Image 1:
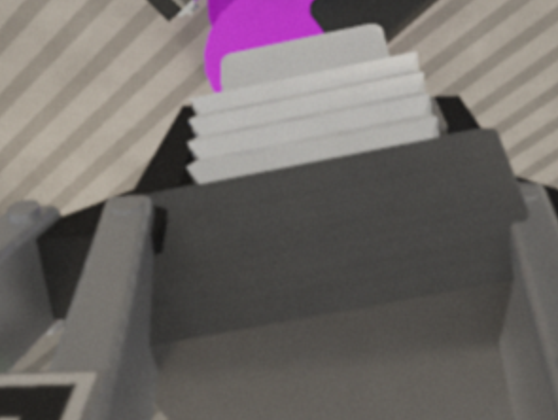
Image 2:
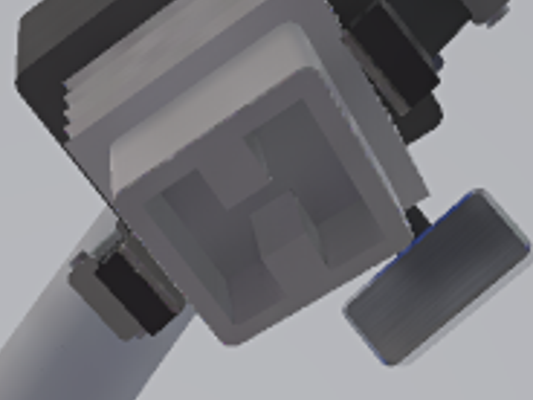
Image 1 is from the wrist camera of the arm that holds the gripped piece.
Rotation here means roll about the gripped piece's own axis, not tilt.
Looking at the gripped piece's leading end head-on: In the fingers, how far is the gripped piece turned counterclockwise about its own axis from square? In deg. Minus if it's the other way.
-9
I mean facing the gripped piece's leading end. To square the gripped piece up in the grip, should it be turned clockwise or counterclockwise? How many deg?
Counterclockwise, 9 degrees
